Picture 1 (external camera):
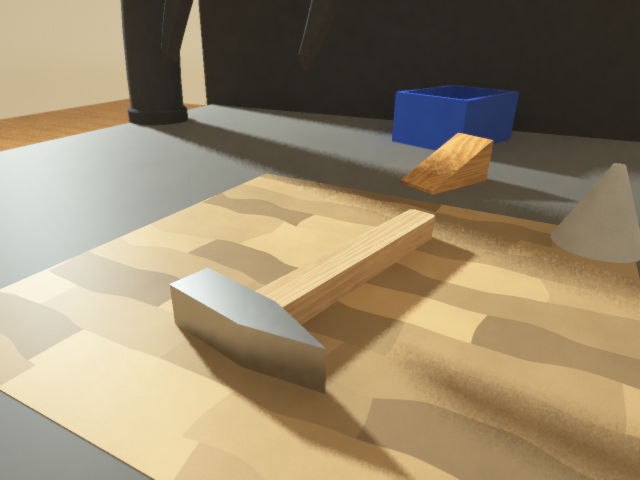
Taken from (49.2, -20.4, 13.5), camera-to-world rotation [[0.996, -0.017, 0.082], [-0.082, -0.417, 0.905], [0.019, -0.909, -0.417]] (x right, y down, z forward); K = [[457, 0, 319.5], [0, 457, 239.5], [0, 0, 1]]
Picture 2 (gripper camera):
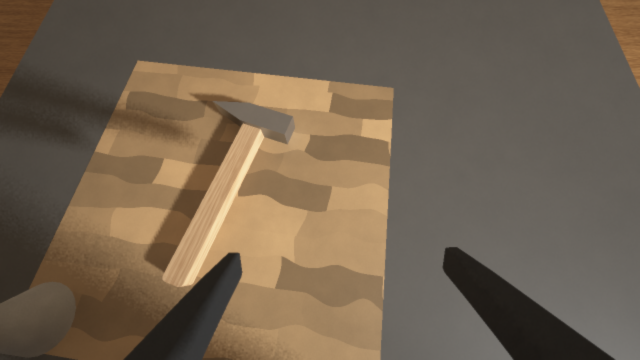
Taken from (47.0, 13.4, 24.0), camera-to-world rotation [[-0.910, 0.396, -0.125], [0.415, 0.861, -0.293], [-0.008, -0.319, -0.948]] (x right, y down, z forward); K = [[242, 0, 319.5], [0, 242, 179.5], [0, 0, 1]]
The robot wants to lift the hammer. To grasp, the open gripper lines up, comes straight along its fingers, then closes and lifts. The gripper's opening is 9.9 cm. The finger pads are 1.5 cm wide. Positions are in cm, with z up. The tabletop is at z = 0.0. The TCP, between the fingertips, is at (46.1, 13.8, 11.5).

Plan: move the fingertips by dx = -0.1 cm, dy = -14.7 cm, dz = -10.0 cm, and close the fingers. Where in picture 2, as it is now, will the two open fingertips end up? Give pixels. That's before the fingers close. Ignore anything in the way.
(227, 128) and (320, 126)

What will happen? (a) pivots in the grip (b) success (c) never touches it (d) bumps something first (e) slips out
b

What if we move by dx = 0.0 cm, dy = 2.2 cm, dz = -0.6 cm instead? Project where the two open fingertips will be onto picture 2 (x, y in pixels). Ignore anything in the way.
(259, 307) and (463, 302)

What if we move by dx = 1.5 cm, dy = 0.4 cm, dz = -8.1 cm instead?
(256, 276) and (382, 272)
